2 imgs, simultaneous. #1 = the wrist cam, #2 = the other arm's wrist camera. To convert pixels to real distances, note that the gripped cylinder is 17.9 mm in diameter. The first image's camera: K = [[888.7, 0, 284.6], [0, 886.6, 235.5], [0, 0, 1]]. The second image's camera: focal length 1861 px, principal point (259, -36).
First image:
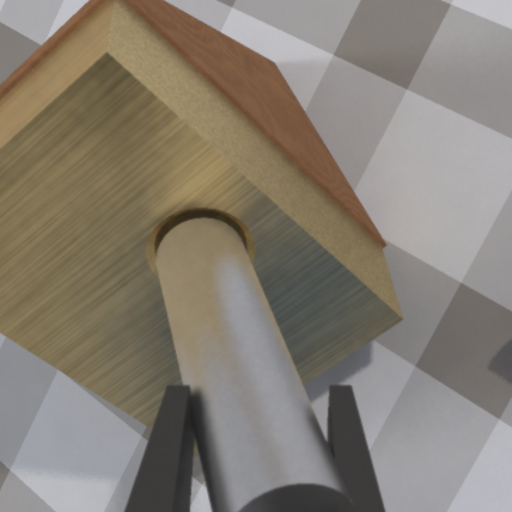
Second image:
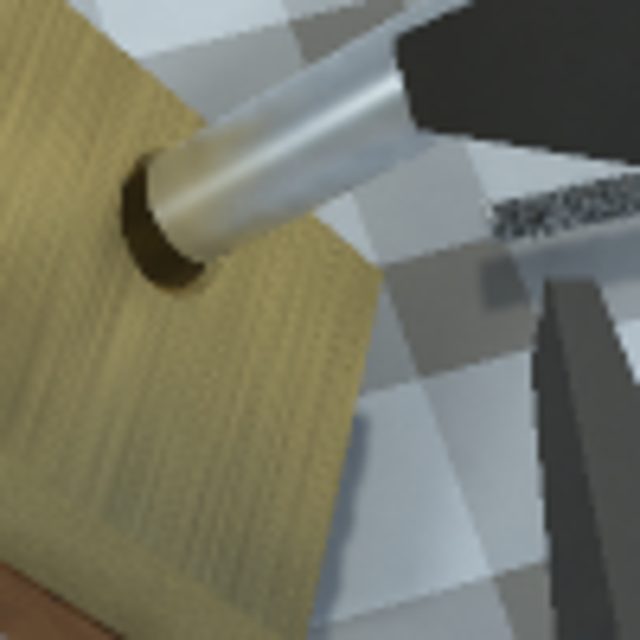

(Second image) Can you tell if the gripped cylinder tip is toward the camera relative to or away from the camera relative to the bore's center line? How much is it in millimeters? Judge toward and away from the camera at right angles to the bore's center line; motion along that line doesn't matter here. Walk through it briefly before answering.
The second image: tip at (189, 207), bore at (174, 222)
The first image: tip at (200, 258), bore at (201, 252)
Let g be the gap along the axis, d the offset away from the second image's camera, and s the offset downward in the second image
s ≈ -1.5 mm
In the second image it looks 2.7 mm out along the axis: 0.74 g + 0.67 d = 2.7
In the first image it looks -0.1 mm across the axis (right is positive): 1.0 d - 0.07 s = -0.1
Solving: g = 3.8 mm, d = -0.2 mm
So: Toward, 0.2 mm
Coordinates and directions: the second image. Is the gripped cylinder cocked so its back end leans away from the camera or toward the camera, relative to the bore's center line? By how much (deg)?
Away, 7°
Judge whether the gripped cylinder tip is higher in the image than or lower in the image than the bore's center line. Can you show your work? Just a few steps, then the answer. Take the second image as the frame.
Tip at (189, 207), bore at (174, 222)
Gap along the axis ≈ 3.8 mm
Pushed straight in, it lands at (170, 212)
Its miss has a component of 10.0 px up in the image
Scale that way ≈ 6.79 px/mm
Offset = 10.0 / 6.79 = 1.5 mm
So: Higher
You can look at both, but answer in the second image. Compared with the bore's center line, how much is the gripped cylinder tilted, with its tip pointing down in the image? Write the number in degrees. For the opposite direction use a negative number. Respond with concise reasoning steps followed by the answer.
Tip at (189, 207)
30 mm back along its center line: (345, 120)
If it were straight, that would be at (345, 161)
The difference has a component of 39.8 px up in the image
At about 7.27 px/mm, that's 39.8 / 7.27 = 5.5 mm
Its back end leans asin(5.5 / 30) = 11° that way, so its tip points down in the image
So: 11
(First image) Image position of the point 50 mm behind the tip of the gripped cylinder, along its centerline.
(249, 409)
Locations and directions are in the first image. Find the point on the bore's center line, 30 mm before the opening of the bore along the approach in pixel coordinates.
(204, 354)
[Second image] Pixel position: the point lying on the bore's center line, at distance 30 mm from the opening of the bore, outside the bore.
(328, 177)
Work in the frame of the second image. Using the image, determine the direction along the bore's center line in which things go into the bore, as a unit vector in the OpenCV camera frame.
[-0.74, 0.29, 0.61]
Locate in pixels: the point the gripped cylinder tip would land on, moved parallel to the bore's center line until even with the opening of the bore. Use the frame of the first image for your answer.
(200, 246)
